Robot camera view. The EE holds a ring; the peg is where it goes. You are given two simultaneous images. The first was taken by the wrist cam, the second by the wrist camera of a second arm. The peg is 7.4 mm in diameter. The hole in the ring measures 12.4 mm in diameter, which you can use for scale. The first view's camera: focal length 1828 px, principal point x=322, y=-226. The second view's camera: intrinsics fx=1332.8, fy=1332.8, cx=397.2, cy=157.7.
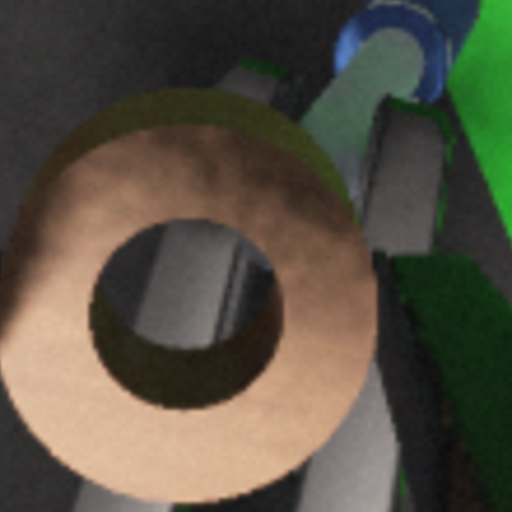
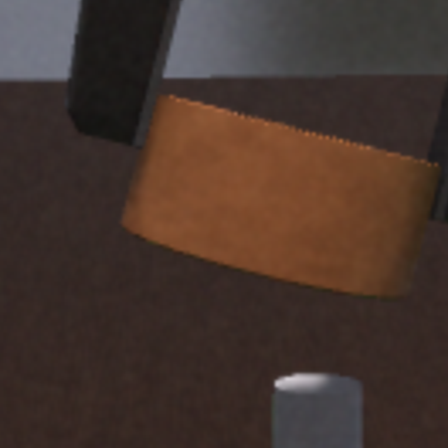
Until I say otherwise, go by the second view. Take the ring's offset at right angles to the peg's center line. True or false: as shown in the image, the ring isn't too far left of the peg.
False
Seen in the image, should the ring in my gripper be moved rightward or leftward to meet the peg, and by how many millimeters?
Rightward, 5 mm
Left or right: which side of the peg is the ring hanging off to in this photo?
left
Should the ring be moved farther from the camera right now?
Yes
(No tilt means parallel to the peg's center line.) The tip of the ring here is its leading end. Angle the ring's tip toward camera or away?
away
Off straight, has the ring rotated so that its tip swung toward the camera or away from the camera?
Toward the camera
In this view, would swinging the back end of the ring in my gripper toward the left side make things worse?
No
